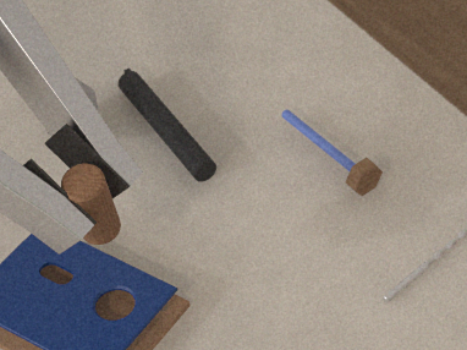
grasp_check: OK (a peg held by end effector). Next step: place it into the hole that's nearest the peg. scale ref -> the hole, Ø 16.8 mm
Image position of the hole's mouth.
[114, 302]
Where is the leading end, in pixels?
[100, 227]
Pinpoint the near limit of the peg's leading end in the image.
[104, 243]
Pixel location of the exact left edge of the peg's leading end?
[82, 232]
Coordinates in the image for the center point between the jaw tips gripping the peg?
[101, 212]
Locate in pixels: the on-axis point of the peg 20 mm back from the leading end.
[91, 205]
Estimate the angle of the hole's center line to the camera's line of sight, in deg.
39
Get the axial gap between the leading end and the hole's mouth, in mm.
38.5
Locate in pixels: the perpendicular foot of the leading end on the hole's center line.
[101, 244]
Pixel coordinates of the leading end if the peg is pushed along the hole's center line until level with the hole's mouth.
[114, 286]
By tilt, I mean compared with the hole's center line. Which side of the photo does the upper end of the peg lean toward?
The left.
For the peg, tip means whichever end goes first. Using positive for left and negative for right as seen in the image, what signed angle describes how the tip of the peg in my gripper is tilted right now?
-4°
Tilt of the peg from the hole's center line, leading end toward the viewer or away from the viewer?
Away
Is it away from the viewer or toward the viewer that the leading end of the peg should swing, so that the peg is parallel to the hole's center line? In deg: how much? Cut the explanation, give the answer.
14° toward
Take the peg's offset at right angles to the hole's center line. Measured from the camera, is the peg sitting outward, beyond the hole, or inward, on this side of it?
Outward
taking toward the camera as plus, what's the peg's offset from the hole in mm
-8.9 mm
